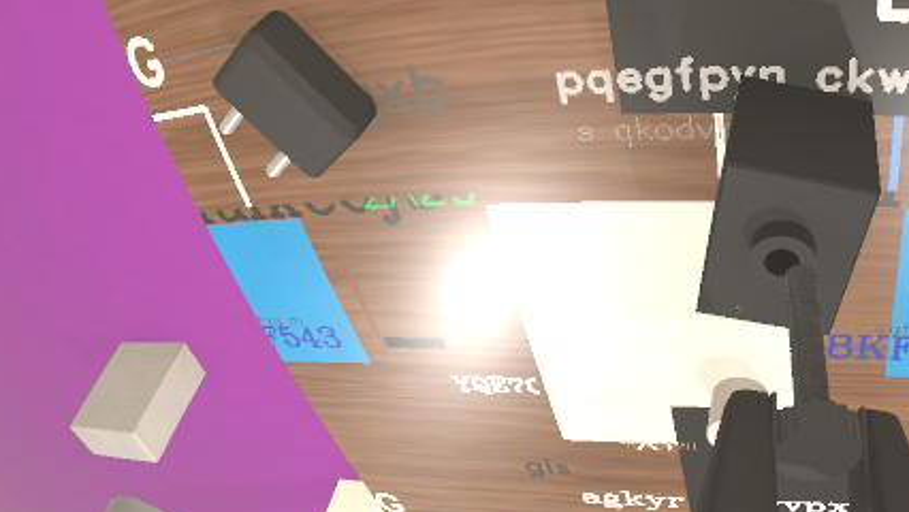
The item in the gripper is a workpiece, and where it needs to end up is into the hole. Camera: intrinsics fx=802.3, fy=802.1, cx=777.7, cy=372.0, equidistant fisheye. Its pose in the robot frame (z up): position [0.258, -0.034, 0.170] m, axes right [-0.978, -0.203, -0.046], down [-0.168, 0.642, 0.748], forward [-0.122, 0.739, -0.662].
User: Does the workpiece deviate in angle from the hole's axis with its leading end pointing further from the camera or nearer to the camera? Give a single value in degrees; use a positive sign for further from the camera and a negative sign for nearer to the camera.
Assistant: -1

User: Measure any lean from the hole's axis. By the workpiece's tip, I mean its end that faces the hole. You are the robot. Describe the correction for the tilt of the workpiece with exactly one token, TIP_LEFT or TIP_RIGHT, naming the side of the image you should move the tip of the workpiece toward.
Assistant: TIP_RIGHT

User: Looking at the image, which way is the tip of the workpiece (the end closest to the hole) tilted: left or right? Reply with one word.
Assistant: left

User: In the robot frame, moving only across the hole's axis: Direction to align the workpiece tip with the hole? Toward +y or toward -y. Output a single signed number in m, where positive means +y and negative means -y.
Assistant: 0.0111

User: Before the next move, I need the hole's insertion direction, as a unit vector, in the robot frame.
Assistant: [0.00, 0.00, -1.00]

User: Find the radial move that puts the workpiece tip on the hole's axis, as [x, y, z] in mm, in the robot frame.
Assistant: [1.8, 11.1, 0.0]

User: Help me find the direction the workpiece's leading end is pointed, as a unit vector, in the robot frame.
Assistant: [0.09, -0.01, -1.00]

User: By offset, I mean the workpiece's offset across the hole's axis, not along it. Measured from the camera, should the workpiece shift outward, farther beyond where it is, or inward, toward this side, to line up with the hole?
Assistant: Outward

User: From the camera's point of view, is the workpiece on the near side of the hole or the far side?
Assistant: The near side.
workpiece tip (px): [800, 275]
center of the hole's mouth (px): [782, 262]
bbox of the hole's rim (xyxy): [763, 249, 800, 276]
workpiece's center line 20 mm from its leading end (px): [807, 356]
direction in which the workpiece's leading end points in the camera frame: [-0.04, -0.77, 0.64]
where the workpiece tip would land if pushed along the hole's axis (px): [802, 223]
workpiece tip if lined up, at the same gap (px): [778, 314]
